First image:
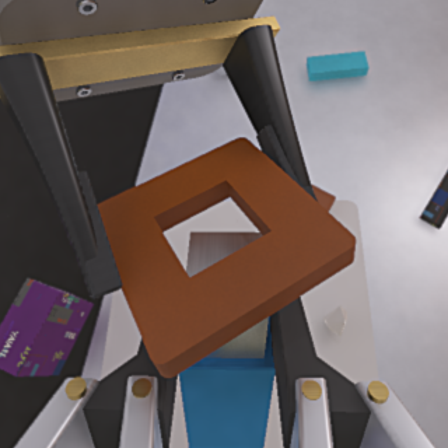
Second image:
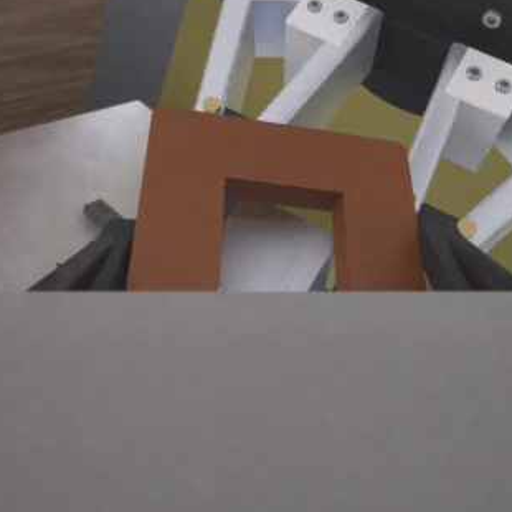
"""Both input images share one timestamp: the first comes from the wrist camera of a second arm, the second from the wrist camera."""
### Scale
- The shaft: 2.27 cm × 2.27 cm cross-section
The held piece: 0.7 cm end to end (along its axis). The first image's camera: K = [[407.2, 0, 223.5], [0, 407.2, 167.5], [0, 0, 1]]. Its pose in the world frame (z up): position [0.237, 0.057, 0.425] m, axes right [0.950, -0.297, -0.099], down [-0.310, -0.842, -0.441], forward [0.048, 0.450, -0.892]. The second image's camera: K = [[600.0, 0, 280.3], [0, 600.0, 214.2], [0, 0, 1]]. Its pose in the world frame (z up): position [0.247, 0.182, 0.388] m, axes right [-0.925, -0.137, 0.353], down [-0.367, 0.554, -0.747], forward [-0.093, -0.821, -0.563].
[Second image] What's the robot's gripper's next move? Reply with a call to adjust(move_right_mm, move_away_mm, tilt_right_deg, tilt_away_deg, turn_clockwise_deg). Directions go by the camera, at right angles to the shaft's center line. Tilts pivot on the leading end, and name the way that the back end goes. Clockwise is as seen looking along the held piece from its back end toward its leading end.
adjust(-2.3, 3.3, -10, -1, 30)

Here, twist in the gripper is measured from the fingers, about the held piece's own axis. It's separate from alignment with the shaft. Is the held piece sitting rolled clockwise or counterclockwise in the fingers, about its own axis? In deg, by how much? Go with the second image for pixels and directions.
0°
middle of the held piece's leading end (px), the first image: (214, 240)
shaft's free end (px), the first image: (227, 261)
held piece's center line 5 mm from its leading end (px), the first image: (211, 229)
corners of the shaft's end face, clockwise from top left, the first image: (190, 231), (264, 232), (270, 295), (183, 294)
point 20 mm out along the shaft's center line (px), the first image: (227, 208)
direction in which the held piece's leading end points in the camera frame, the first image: [0.15, 0.74, 0.66]
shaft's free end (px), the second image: (265, 254)
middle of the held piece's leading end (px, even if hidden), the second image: (276, 256)
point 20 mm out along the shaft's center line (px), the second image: (269, 201)
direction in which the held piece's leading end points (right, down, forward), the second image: [-0.23, 0.51, 0.83]
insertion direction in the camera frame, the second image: [-0.06, 0.52, 0.85]
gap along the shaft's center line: 6.0 mm
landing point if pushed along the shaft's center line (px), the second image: (275, 269)
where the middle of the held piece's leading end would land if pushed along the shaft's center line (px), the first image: (215, 255)
